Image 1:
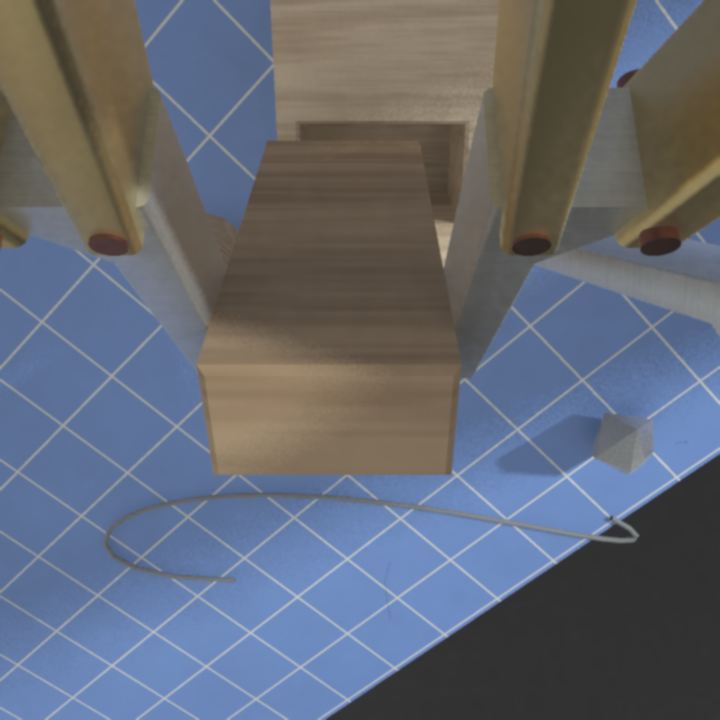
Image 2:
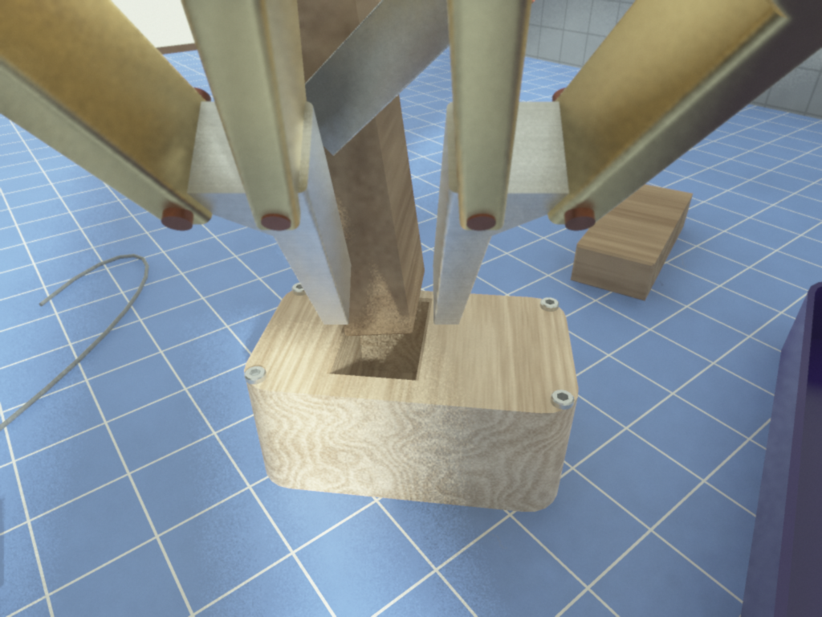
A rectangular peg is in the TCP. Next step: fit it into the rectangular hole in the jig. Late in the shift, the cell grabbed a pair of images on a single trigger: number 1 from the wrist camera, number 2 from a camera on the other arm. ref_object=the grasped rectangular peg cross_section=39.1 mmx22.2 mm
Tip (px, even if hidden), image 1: (343, 180)
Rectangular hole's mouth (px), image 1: (382, 176)
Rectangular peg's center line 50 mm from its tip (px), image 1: (339, 268)
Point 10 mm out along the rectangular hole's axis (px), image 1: (382, 185)
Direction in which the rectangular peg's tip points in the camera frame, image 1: [0.00, -0.57, 0.82]
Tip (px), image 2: (388, 303)
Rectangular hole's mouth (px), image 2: (383, 332)
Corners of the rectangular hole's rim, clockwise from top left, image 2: (357, 295), (429, 299), (415, 378), (329, 371)
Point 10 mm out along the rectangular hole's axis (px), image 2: (382, 308)
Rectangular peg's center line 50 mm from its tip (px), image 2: (362, 167)
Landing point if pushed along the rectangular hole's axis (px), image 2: (388, 315)
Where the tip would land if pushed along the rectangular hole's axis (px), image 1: (344, 175)

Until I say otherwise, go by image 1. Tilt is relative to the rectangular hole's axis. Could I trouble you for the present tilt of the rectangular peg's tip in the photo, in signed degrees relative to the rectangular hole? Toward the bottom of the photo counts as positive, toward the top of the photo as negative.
-7.7°

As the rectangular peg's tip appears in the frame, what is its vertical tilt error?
Tip tilted up

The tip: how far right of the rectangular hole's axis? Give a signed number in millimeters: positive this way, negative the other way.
-10.3

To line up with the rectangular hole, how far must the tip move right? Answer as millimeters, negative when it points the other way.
10.3

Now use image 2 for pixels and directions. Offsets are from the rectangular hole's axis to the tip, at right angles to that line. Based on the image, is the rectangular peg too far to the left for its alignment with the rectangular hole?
No
